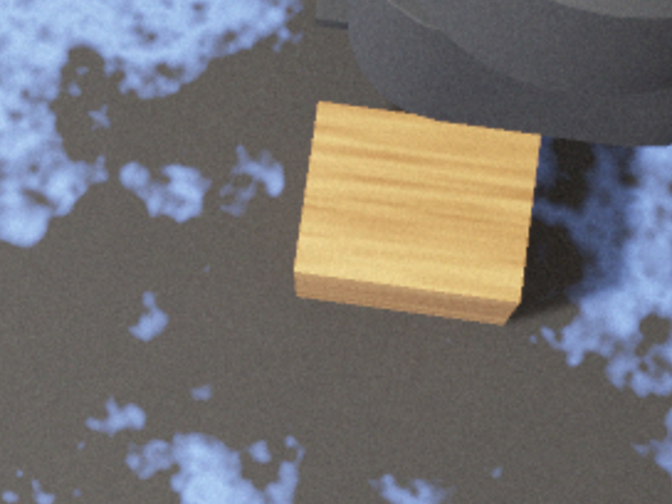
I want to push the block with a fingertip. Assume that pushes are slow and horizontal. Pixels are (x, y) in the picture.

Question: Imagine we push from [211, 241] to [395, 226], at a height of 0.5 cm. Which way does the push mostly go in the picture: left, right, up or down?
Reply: right

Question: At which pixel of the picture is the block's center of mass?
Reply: [414, 217]

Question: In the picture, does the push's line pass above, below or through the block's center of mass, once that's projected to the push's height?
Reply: Through it

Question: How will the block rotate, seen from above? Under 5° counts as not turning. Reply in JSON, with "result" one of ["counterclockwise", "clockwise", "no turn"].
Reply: {"result": "no turn"}
